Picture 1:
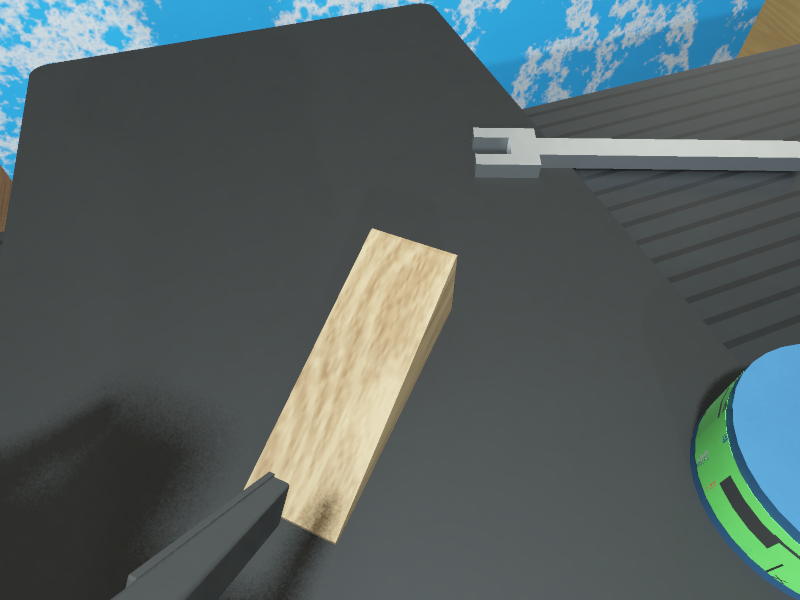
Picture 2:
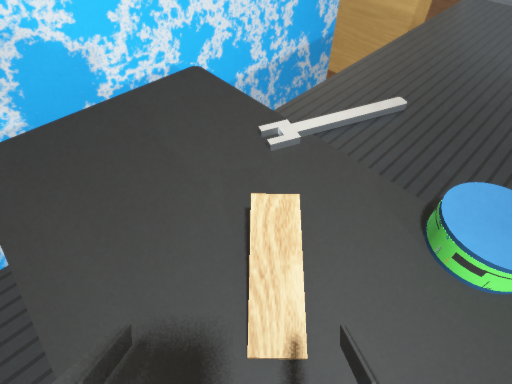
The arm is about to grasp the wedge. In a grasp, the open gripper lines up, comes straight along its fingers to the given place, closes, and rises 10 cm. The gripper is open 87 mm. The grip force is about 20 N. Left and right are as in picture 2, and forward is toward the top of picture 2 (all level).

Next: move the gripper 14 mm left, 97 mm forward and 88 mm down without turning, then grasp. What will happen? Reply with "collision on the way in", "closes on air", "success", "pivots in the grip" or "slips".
collision on the way in

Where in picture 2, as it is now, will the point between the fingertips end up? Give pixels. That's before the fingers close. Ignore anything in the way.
(230, 246)

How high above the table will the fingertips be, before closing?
7 mm

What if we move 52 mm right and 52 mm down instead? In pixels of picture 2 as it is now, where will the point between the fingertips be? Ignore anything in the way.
(337, 365)

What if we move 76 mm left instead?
(54, 334)

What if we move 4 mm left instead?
(225, 334)

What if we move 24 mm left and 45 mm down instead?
(194, 362)

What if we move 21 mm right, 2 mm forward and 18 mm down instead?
(283, 342)

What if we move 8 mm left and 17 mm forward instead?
(219, 295)

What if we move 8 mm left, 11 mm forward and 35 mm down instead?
(225, 333)

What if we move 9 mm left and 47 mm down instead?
(223, 362)
